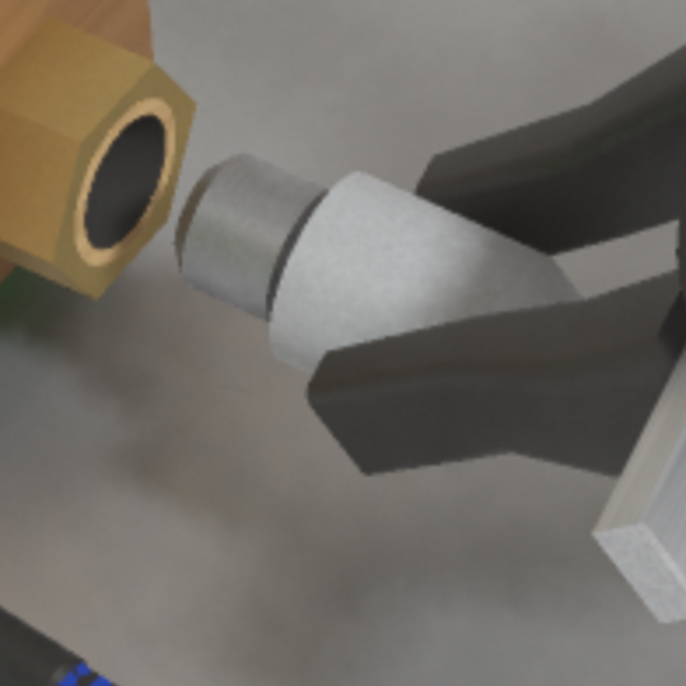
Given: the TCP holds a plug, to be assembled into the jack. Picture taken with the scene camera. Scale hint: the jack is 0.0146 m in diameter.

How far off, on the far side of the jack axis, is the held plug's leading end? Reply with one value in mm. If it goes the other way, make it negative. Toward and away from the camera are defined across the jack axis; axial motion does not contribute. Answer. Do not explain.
-1
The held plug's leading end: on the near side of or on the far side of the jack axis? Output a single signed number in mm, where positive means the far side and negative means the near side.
-1
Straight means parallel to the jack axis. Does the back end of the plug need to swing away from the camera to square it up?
No
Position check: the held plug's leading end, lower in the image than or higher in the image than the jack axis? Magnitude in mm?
0 mm
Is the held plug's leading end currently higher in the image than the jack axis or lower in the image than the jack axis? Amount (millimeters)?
0 mm
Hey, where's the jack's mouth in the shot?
(125,182)
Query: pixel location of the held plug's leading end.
(200,211)
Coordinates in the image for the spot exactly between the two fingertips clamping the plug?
(404,312)
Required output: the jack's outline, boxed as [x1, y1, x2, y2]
[83, 114, 166, 250]
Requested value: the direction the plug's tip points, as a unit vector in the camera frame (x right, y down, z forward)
[-0.85, -0.42, 0.31]
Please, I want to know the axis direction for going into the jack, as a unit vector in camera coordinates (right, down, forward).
[-0.82, -0.41, 0.40]
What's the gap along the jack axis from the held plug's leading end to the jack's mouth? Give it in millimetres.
9 mm
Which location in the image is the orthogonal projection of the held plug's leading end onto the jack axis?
(202,216)
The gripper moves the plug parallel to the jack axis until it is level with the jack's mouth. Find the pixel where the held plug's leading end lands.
(122,176)
